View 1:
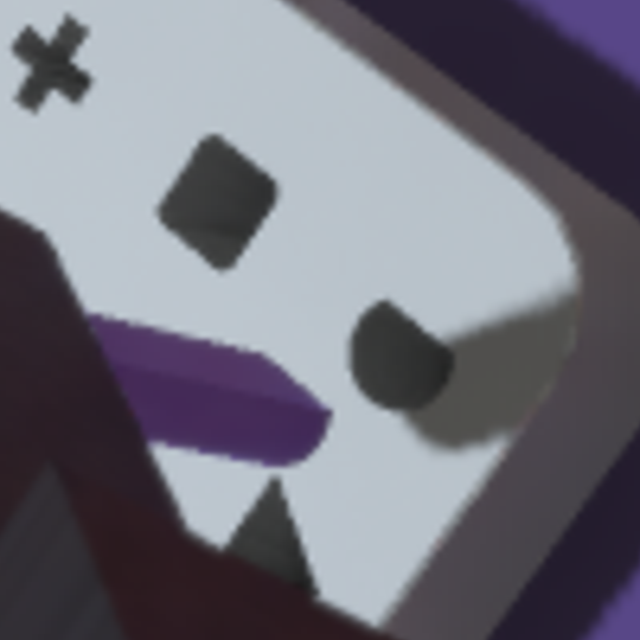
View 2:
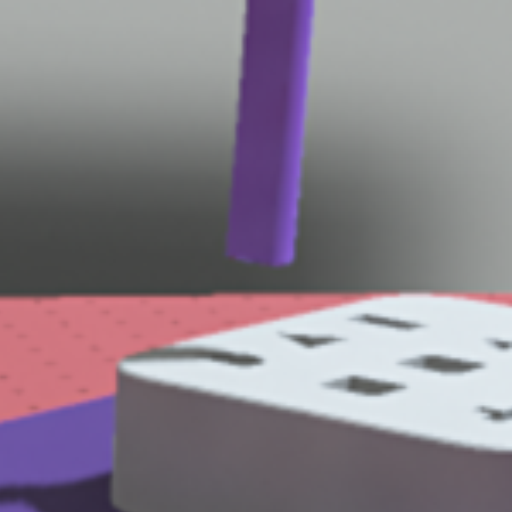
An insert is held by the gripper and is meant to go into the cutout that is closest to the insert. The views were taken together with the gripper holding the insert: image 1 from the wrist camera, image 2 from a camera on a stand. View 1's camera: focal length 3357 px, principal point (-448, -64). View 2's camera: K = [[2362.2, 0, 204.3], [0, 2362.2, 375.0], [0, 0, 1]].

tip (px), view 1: (282, 409)
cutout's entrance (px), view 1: (401, 353)
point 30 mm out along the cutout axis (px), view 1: (185, 309)
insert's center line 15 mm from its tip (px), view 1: (166, 384)
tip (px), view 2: (259, 259)
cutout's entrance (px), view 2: (230, 359)
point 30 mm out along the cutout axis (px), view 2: (243, 112)
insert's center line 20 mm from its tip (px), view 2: (272, 97)
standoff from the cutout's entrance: 11.6 mm
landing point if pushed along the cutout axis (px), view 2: (254, 351)
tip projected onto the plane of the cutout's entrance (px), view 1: (362, 423)
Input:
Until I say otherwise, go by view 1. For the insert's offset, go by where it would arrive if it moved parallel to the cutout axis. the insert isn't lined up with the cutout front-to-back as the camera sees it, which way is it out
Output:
back, away from the camera
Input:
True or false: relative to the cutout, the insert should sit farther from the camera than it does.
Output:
False
